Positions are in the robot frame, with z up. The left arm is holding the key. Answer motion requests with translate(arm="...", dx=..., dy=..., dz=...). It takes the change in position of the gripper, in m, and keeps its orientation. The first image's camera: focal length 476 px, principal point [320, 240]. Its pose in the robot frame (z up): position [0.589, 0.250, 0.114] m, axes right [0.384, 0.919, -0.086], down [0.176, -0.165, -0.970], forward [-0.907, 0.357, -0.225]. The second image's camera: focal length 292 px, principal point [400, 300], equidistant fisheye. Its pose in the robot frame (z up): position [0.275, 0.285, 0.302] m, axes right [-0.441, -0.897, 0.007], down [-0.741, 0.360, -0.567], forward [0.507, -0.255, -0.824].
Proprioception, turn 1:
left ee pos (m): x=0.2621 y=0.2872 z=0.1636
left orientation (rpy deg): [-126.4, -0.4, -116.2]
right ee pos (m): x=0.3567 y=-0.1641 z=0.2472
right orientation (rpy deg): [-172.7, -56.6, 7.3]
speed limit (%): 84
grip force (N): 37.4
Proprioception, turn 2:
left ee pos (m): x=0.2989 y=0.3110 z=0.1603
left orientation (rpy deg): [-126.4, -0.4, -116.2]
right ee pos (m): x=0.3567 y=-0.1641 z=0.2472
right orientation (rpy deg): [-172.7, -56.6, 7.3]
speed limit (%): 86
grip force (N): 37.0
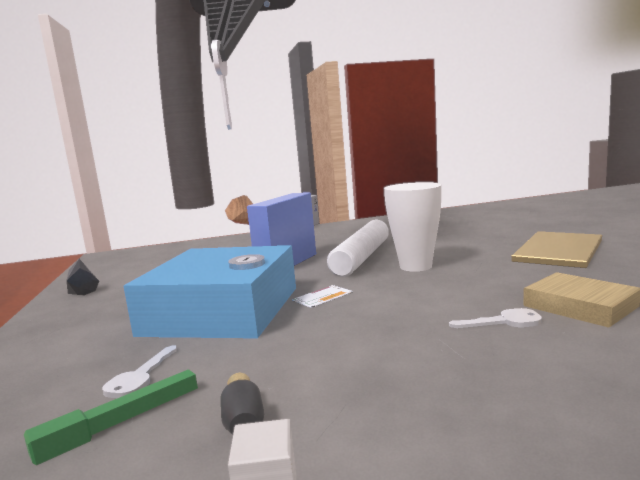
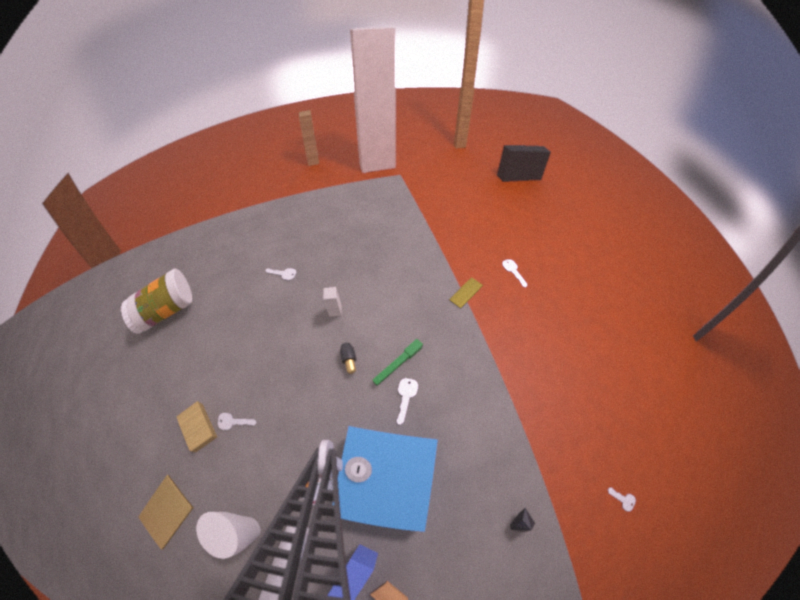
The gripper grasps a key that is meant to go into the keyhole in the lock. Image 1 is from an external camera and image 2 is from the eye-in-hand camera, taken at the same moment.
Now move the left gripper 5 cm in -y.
translate(arm="left", dx=0.0000, dy=-0.0500, dz=0.0000)
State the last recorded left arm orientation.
[-126.4, -0.4, -116.2]
